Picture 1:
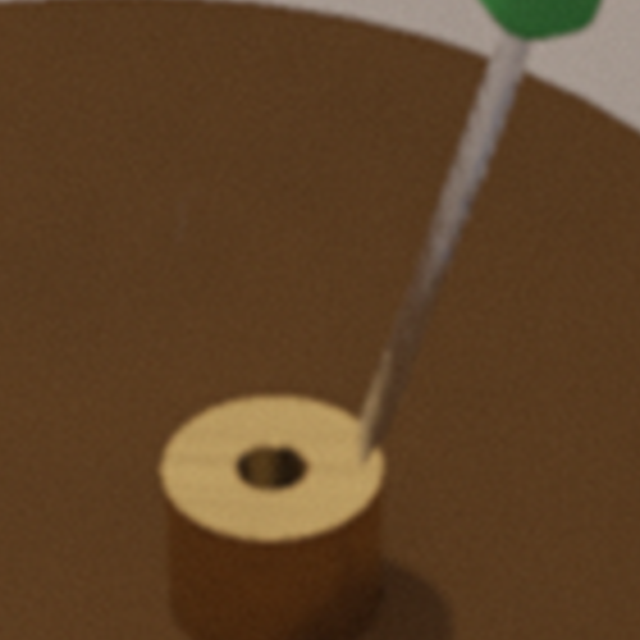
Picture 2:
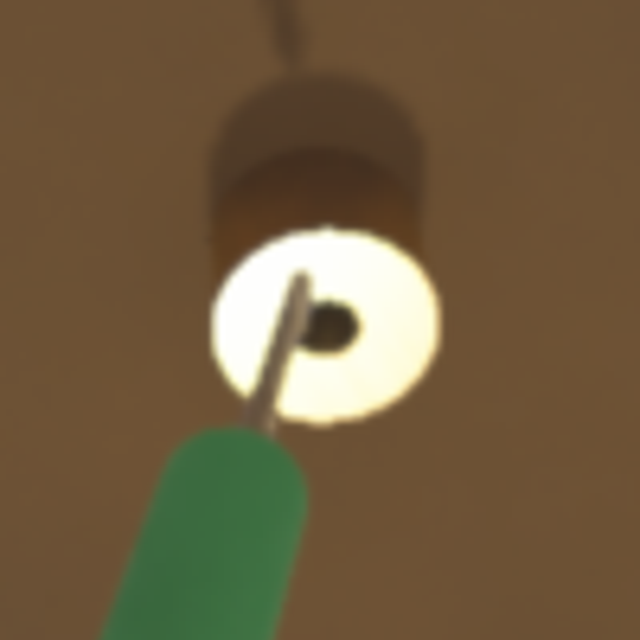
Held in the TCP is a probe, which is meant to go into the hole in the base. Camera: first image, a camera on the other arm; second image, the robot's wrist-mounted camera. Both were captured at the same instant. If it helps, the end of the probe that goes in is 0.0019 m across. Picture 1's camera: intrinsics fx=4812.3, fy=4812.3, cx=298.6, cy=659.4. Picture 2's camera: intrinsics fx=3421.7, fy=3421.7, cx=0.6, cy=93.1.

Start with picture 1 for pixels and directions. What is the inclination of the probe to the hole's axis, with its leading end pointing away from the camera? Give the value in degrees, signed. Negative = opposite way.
0
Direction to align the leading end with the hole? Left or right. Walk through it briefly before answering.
Leading end at (360, 465), hole at (272, 466)
Gap along the axis ≈ 1.8 mm
Pushed straight in, it lands at (360, 488)
Its miss has a component of 87.6 px right
Scale that way ≈ 16.43 px/mm
Offset = 87.6 / 16.43 = 5.3 mm
Final answer: Left
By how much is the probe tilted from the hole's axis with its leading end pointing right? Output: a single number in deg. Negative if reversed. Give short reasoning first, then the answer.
Leading end at (360, 465)
30 mm back along its center line: (504, 71)
If it were straight, that would be at (355, 57)
The difference has a component of 149.5 px right
At about 17.76 px/mm, that's 149.5 / 17.76 = 8.4 mm
Its rear end leans asin(8.4 / 30) = 16° that way, so its leading end points left
Final answer: -16
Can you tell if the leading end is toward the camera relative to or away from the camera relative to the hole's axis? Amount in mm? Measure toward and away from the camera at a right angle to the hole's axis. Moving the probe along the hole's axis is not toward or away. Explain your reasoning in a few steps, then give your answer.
Picture 1: leading end at (360, 465), hole at (272, 466)
Picture 2: leading end at (306, 266), hole at (326, 328)
Let g be the gap along the axis, d the offset away from picture 1's camera, and s the offset to the right in picture 1
s ≈ 5.3 mm
In picture 1 it looks -0.1 mm out along the axis: 0.76 g + 0.65 d - 0.01 s = -0.1
In picture 2 it looks -0.7 mm across the axis (right is positive): -0.87 d - 0.49 s = -0.7
Solving: g = 1.8 mm, d = -2.2 mm
Final answer: Toward, 2.2 mm
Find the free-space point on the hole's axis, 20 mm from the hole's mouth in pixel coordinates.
(265, 204)
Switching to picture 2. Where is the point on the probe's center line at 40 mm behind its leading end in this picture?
(221, 533)
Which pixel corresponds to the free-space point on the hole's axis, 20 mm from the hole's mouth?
(350, 524)
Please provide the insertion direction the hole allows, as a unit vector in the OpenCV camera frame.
[0.01, -0.49, 0.87]
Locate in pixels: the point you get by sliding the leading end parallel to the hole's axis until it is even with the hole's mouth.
(304, 250)
